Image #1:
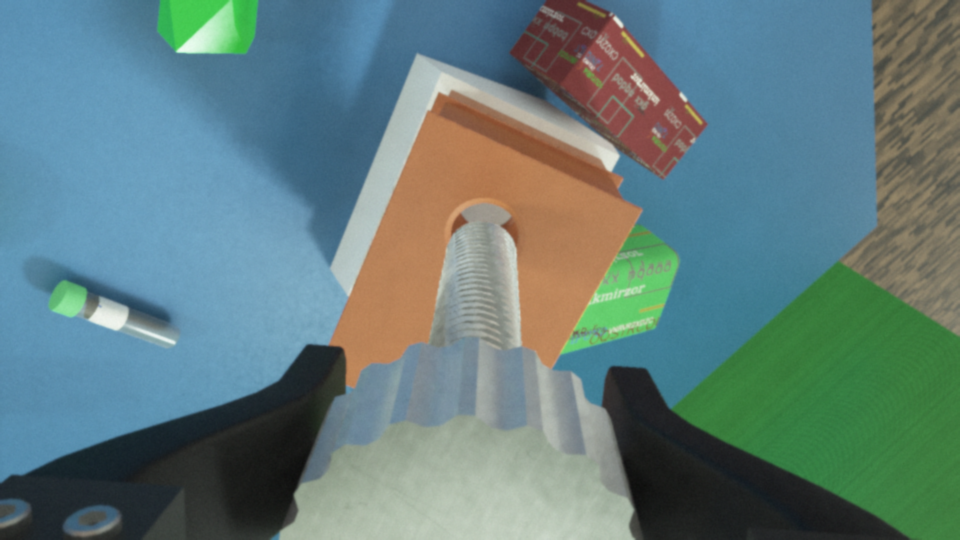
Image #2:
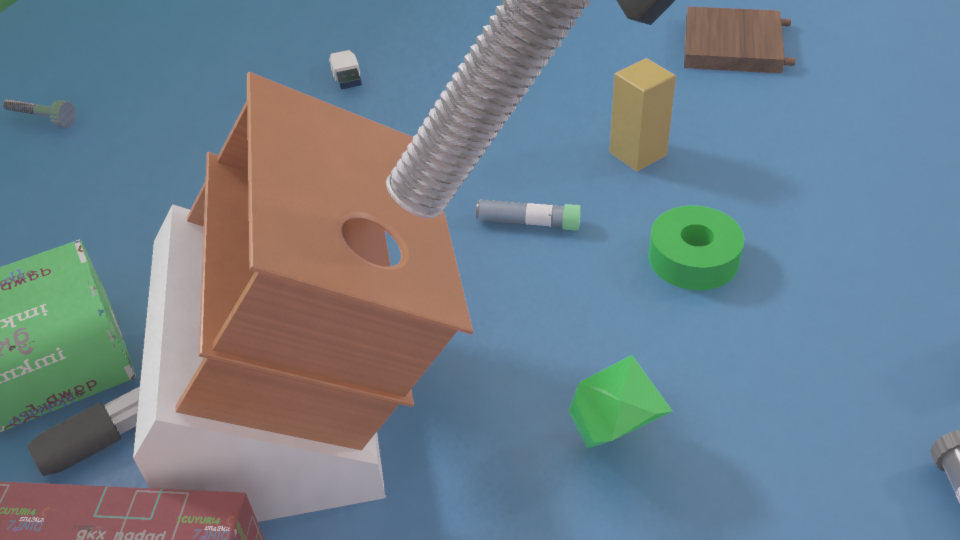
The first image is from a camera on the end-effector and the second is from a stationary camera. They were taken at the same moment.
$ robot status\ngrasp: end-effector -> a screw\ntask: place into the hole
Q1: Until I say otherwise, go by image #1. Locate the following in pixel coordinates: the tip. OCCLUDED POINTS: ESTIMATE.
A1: (481,252)

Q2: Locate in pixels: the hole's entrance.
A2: (484,236)

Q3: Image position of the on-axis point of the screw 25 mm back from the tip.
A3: (478,287)

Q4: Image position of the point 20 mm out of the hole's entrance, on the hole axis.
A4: (482,259)

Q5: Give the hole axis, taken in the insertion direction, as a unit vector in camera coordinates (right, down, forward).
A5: [0.03, -0.38, 0.92]

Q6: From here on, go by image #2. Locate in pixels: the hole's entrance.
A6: (373,239)

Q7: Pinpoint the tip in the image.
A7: (413,196)

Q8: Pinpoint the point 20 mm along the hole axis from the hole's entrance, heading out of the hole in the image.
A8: (404,194)

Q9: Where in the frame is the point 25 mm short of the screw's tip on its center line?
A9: (455,134)

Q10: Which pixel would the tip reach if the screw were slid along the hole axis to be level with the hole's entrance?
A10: (379,246)

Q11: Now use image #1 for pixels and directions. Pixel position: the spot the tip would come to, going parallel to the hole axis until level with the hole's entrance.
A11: (483,227)

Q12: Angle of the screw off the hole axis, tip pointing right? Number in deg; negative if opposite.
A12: -0.4

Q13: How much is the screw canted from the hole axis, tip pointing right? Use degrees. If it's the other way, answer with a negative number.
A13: -0.4

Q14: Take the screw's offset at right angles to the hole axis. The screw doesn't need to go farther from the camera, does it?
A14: Yes, it does.

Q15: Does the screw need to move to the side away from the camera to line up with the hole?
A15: Yes
